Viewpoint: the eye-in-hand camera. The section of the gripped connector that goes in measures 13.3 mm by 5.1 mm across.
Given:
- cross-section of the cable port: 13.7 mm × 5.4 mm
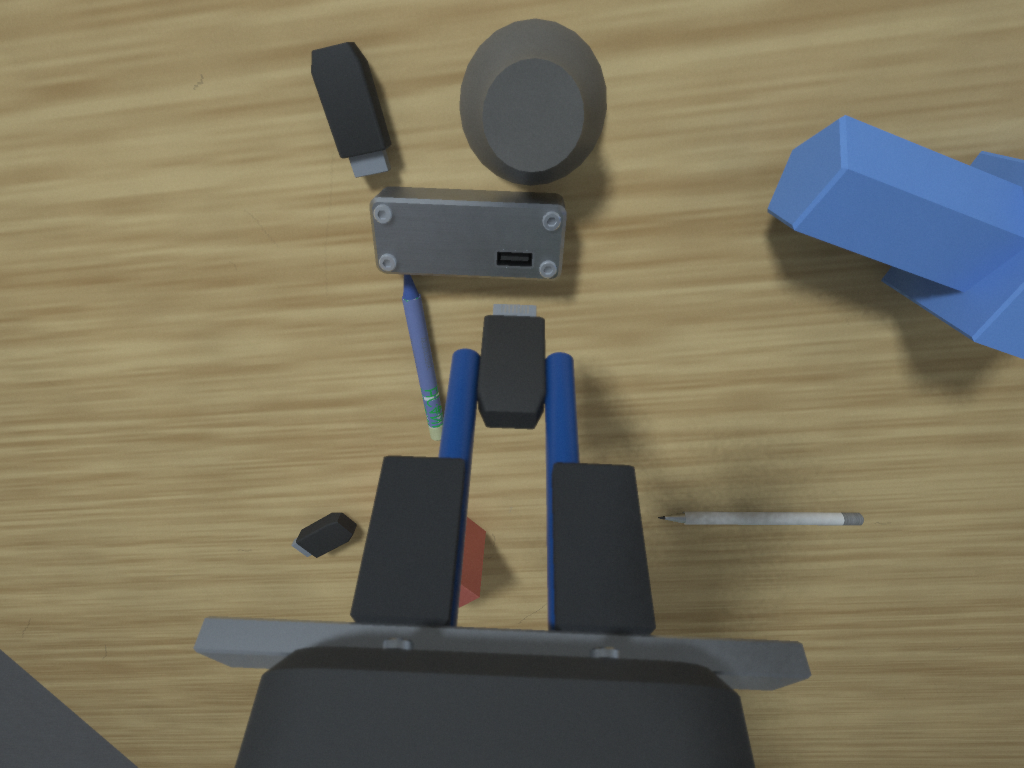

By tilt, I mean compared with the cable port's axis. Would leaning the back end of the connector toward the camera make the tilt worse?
No
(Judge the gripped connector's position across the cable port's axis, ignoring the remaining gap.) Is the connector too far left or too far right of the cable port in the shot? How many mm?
Right, 1 mm
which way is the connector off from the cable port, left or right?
right
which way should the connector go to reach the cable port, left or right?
left
